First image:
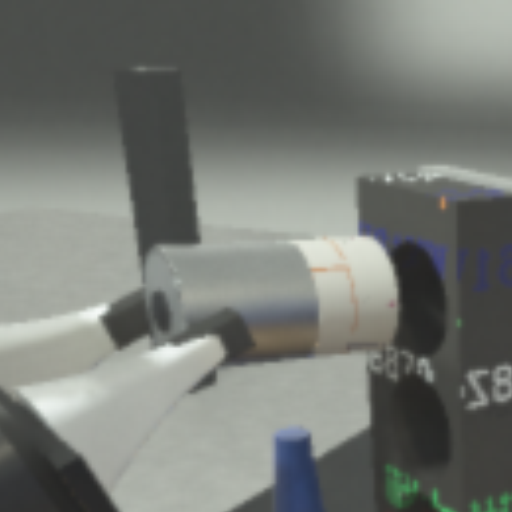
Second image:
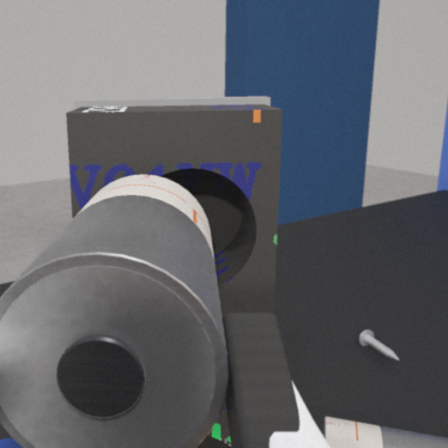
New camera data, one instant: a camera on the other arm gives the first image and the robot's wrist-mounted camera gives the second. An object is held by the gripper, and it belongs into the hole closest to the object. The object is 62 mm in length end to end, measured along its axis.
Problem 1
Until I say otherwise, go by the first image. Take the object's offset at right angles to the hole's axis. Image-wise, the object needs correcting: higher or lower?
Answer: Lower

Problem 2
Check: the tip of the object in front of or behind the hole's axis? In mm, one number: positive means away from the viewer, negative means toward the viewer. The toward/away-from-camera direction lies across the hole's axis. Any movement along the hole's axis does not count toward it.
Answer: 11.6

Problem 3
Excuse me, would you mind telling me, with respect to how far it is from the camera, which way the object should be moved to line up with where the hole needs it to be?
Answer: Nearer the camera

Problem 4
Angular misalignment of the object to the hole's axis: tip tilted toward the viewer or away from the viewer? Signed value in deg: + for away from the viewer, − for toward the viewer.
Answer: -3

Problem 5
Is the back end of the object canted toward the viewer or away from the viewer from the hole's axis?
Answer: away

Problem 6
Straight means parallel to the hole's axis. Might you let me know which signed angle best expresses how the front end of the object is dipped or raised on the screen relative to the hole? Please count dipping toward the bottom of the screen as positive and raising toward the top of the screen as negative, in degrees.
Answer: +3°

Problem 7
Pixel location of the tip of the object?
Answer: [373, 294]

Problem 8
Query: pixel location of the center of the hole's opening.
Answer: [415, 300]

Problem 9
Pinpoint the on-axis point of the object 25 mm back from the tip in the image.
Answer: [293, 300]

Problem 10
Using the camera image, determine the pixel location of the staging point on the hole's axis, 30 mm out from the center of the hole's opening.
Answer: [322, 313]

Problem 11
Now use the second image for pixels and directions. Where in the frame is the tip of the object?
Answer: [144, 239]

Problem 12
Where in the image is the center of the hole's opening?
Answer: [191, 232]

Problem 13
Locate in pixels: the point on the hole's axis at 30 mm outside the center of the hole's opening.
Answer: [199, 276]

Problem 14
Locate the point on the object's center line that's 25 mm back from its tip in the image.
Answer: [132, 275]

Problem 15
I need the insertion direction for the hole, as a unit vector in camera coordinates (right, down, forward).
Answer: [0.01, -0.24, 0.97]

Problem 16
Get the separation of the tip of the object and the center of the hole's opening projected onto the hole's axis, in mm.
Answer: 7.1 mm

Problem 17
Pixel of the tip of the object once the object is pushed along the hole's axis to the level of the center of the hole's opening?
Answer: [145, 231]

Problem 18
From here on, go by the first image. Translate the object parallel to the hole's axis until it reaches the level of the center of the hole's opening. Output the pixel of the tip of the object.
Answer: [393, 291]

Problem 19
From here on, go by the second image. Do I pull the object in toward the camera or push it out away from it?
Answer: Push it out away from the camera, 0.8 mm.
